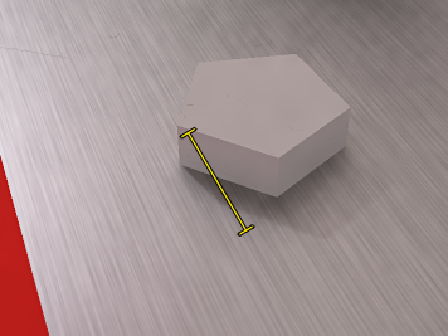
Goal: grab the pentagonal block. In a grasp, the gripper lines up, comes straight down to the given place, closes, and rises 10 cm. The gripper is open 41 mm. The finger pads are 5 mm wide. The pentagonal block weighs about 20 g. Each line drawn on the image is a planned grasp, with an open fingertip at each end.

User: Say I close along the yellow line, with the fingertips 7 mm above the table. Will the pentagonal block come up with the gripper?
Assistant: No
